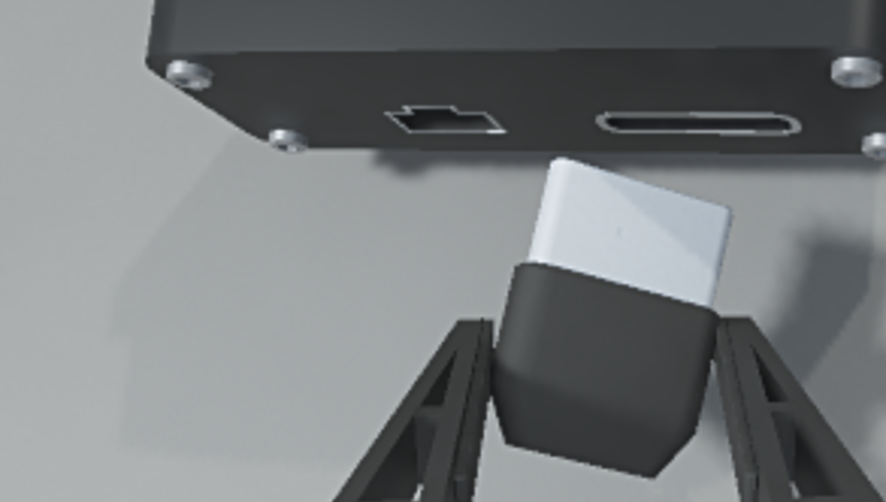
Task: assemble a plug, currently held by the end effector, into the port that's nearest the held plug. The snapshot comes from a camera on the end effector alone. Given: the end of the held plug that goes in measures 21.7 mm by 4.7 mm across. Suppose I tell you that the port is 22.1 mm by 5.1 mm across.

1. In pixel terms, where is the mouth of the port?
x=697, y=123
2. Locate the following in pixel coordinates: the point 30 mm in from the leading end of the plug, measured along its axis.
x=583, y=446
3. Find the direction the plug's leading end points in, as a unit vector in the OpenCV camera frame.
[0.22, -0.97, 0.09]
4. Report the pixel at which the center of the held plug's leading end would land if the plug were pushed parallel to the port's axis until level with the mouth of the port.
x=652, y=103
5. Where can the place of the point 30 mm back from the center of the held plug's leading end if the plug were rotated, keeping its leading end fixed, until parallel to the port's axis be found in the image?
x=618, y=451
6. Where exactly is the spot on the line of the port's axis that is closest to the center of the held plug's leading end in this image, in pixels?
x=690, y=203
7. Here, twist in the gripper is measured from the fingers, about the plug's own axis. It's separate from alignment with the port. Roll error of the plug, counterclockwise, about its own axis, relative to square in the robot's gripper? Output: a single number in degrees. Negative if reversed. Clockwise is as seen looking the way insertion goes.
-19.3
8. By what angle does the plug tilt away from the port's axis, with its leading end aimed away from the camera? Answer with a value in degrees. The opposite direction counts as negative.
-4.3
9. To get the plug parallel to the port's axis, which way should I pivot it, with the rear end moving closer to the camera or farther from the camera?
closer
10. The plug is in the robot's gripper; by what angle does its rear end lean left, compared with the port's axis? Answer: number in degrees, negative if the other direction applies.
7.5
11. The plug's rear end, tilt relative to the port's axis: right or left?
left
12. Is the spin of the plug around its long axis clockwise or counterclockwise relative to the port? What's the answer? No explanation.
clockwise
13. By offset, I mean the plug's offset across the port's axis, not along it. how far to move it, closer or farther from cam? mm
farther, 6.0 mm
